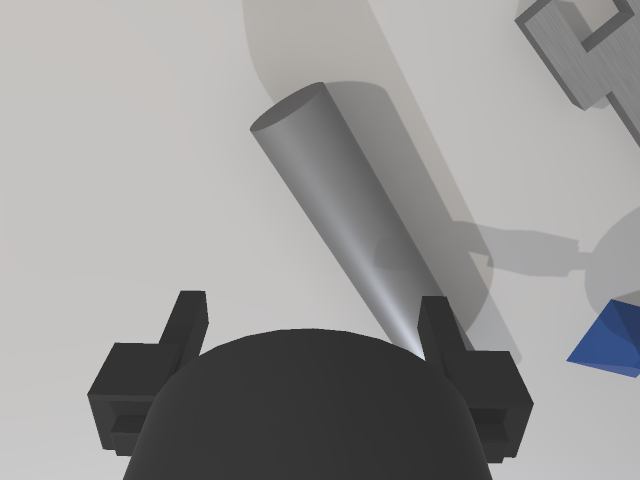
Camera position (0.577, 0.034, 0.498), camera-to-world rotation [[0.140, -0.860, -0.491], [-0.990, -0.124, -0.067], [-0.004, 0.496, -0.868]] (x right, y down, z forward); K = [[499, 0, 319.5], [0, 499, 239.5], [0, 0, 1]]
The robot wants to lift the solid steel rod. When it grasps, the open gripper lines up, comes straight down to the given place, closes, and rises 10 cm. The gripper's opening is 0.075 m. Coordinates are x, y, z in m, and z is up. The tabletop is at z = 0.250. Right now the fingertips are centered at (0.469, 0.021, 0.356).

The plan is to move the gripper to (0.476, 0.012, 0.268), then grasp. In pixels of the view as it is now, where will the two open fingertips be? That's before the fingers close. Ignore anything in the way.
(261, 189) and (411, 193)

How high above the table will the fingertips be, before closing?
0.018 m

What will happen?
It slips out of the fingers as they lift.
